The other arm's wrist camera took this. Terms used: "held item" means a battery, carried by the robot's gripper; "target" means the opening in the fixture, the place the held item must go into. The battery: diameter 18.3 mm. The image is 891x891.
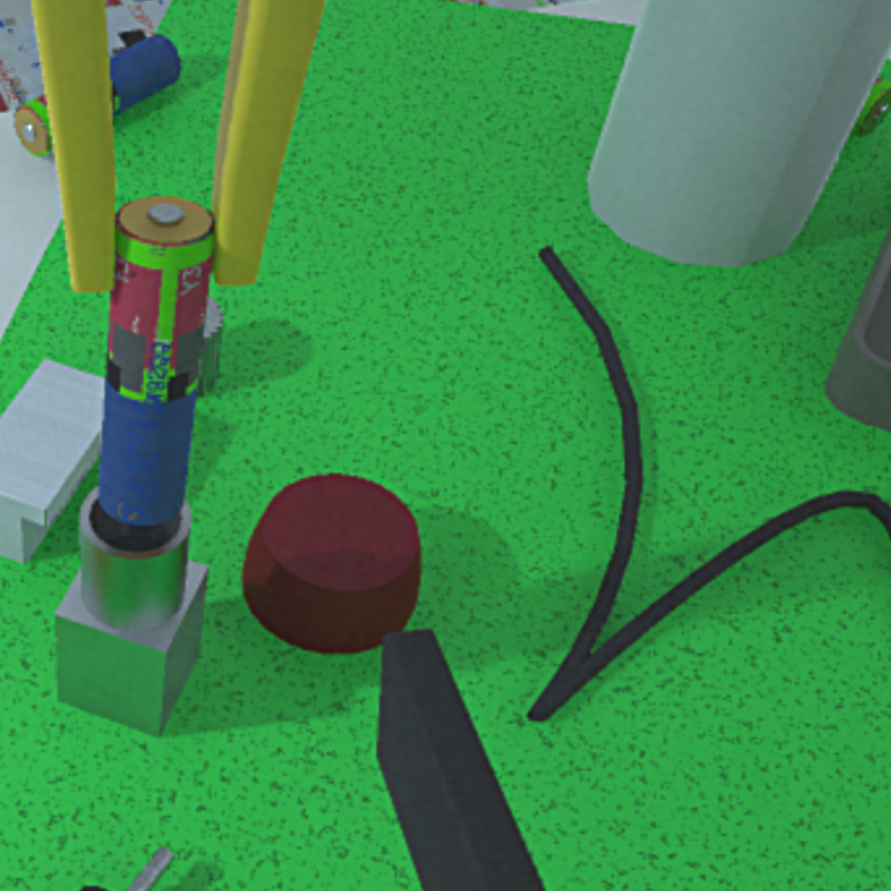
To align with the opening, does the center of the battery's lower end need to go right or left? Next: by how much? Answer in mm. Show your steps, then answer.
Tip at (141, 498), opening at (135, 516)
Gap along the axis ≈ 7.5 mm
Pushed straight in, it lands at (140, 522)
Its miss has a component of 4.6 px right
Scale that way ≈ 4.62 px/mm
Offset = 4.6 / 4.62 = 1.0 mm
Final answer: Left, 1.0 mm
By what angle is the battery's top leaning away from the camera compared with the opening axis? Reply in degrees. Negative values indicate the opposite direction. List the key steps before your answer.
If it were straight, the battery would be seen about 42° from end-on
It's seen about 50° from end-on
Its top leans 50 - 42 = 8° away from the camera, so its tip points toward the camera
Final answer: 8
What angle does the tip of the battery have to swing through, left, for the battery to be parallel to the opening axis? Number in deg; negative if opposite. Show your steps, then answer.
Tip at (141, 498)
50 mm back along its center line: (159, 292)
If it were straight, that would be at (149, 314)
The difference has a component of 9.0 px right
At about 5.42 px/mm, that's 9.0 / 5.42 = 1.7 mm
Its top leans asin(1.7 / 50) = 2° that way, so its tip points left
Final answer: -2
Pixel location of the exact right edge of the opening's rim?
(182, 518)
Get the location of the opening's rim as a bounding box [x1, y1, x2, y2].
[89, 482, 182, 552]
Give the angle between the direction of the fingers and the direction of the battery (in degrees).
9°
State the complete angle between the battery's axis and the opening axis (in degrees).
8°
